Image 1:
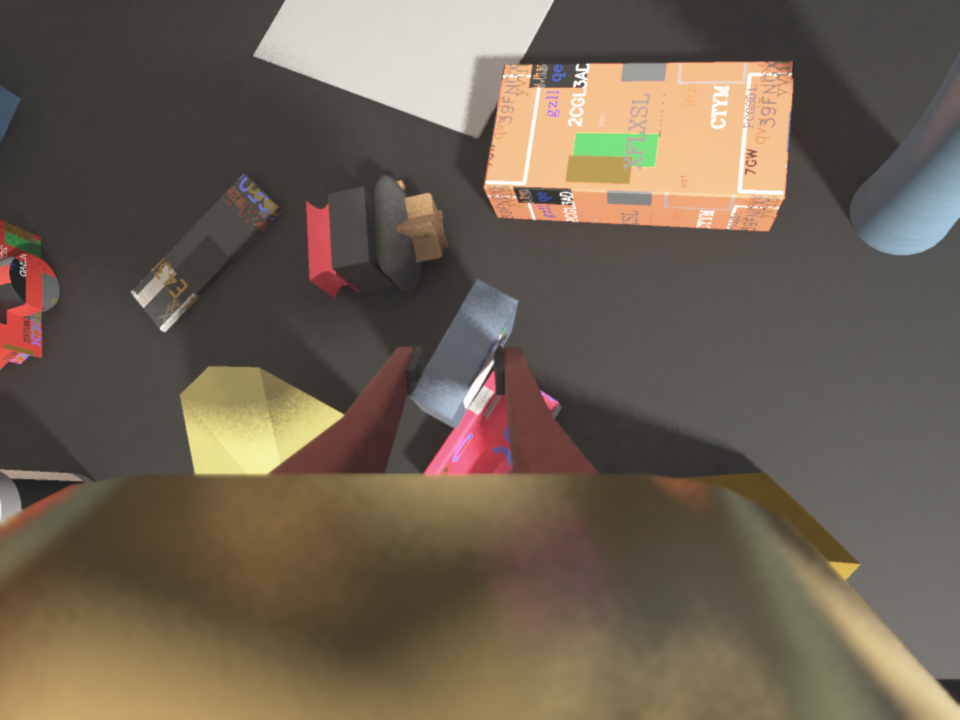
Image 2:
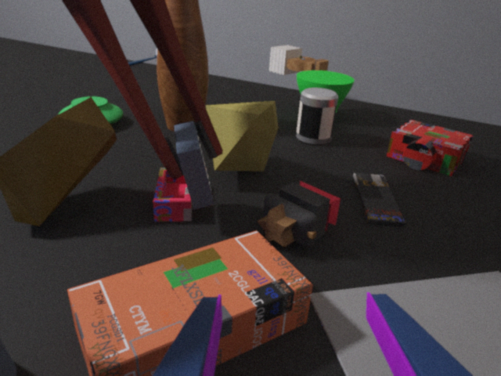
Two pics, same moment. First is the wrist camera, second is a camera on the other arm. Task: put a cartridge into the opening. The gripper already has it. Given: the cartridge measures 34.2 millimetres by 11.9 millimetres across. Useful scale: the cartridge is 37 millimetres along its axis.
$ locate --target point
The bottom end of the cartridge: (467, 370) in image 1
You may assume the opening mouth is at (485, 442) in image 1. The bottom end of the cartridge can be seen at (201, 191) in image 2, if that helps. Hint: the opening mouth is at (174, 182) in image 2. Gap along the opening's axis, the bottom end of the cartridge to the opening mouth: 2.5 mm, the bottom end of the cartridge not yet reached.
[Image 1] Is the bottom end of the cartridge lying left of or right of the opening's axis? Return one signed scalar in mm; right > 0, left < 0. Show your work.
Leading end at (467, 370), opening at (485, 442)
Gap along the axis ≈ 2.5 mm
Pushed straight in, it lands at (469, 372)
Its miss has a component of 16.6 px left
Scale that way ≈ 3.21 px/mm
Offset = 16.6 / 3.21 = 5.2 mm
=> -5.2
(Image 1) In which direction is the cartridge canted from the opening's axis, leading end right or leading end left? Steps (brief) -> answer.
Leading end at (467, 370)
30 mm back along its center line: (465, 352)
If it were straight, that would be at (439, 348)
The difference has a component of 25.4 px right
At about 3.72 px/mm, that's 25.4 / 3.72 = 6.8 mm
Its tail end leans asin(6.8 / 30) = 13° that way, so its leading end points left
=> left
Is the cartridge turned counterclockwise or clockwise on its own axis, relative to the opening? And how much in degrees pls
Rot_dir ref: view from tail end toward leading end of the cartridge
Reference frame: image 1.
6° counterclockwise
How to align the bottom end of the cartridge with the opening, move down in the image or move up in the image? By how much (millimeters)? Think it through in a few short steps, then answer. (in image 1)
Leading end at (467, 370), opening at (485, 442)
Gap along the axis ≈ 2.5 mm
Pushed straight in, it lands at (469, 372)
Its miss has a component of 70.5 px up in the image
Scale that way ≈ 3.27 px/mm
Offset = 70.5 / 3.27 = 21.6 mm
=> 21.6 mm down
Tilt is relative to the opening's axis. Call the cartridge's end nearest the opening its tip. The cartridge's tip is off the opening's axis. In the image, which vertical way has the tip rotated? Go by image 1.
Up
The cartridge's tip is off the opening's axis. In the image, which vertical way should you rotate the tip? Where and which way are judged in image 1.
Down
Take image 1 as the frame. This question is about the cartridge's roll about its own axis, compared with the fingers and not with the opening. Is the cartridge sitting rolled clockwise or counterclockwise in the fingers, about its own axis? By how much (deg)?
29° clockwise
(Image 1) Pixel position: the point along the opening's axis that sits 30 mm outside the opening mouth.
(460, 431)
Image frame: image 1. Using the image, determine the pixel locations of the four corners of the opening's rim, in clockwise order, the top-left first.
(501, 380), (538, 404), (470, 506), (434, 479)
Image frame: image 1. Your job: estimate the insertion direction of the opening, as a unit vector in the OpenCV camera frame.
[0.23, 0.21, 0.95]
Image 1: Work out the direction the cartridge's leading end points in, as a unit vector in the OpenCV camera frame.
[0.00, 0.17, 0.99]
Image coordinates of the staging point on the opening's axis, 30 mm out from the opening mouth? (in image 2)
(172, 138)
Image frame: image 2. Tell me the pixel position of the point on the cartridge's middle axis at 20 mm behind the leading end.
(193, 162)
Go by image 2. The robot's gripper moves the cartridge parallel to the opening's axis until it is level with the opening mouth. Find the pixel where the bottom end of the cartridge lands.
(201, 194)
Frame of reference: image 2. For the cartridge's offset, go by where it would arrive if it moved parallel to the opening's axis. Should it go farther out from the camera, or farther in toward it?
Farther out from the camera, 15.5 mm.
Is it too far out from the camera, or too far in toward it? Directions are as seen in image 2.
Too far in toward the camera, 15.5 mm.
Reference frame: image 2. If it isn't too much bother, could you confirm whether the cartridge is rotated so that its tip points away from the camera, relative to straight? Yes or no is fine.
Yes
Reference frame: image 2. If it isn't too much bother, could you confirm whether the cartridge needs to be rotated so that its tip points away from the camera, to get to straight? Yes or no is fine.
No
